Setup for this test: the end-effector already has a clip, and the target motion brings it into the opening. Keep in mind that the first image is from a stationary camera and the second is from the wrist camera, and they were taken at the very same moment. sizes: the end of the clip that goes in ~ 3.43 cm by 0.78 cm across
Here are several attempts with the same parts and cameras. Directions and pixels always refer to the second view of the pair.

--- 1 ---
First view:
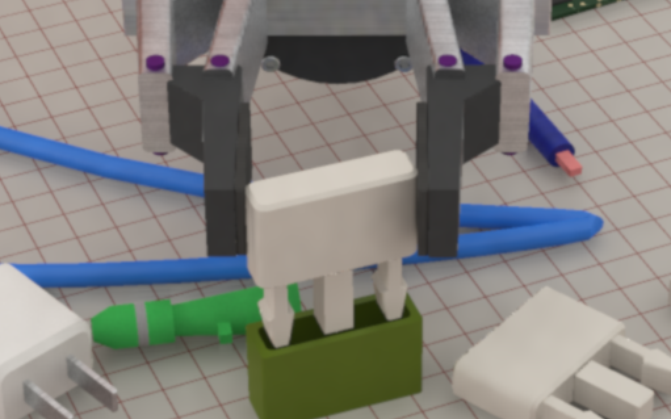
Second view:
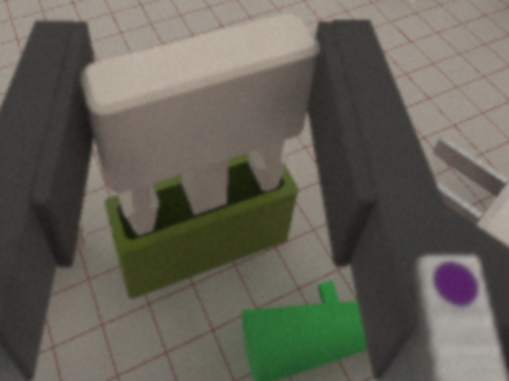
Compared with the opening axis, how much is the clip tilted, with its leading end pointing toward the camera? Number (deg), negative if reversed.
0
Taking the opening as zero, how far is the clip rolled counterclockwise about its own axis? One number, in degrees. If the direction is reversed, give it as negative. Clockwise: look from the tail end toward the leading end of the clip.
0
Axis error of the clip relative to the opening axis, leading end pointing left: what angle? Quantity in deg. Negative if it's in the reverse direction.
0
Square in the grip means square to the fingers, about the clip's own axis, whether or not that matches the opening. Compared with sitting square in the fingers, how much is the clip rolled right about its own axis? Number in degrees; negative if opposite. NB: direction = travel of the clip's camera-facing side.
+20
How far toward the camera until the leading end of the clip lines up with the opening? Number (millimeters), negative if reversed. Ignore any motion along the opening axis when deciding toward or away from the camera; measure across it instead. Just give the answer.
+0.1
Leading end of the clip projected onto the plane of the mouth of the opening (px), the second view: (203, 194)

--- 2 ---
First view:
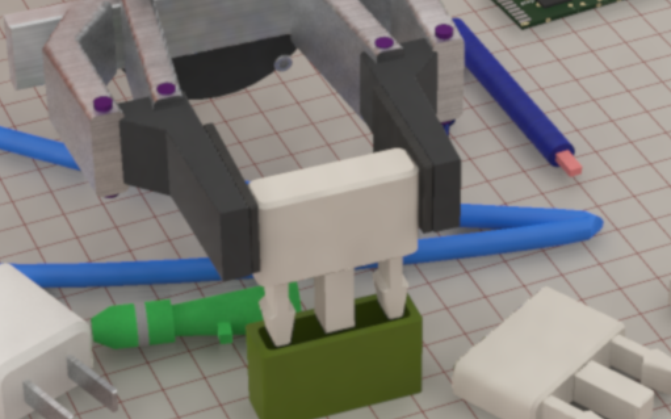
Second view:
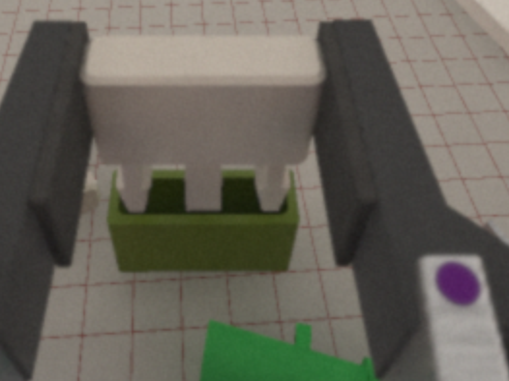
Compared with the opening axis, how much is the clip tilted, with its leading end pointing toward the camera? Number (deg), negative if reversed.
0
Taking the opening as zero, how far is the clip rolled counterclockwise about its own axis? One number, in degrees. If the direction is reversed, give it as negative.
0
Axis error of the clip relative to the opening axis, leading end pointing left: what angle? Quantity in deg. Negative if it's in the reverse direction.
0
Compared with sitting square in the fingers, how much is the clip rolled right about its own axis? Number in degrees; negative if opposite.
0
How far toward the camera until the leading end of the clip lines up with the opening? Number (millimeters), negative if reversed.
0.0
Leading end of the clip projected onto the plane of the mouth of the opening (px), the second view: (203, 195)

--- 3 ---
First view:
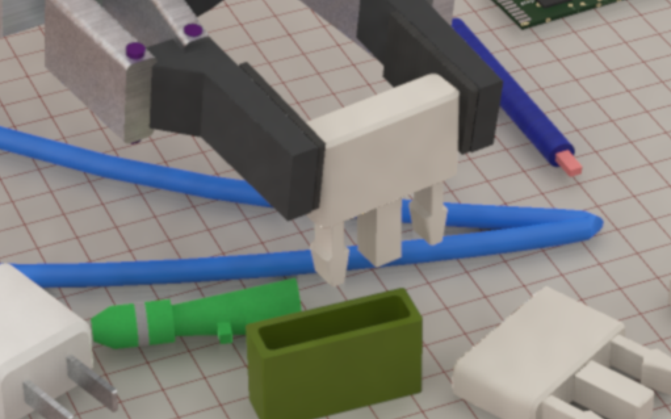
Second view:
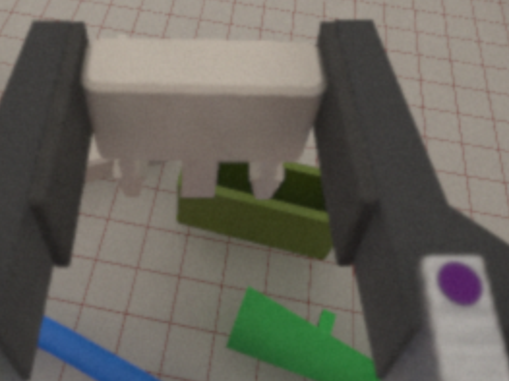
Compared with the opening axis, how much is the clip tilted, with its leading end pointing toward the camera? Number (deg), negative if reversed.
0
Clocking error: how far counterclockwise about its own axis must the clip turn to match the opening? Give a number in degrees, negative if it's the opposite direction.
-14
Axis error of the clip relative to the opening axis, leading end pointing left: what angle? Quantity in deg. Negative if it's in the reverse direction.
0
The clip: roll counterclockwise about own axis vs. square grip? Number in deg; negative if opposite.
0
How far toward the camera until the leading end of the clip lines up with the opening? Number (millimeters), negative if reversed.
-8.1
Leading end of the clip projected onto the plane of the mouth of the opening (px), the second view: (196, 199)
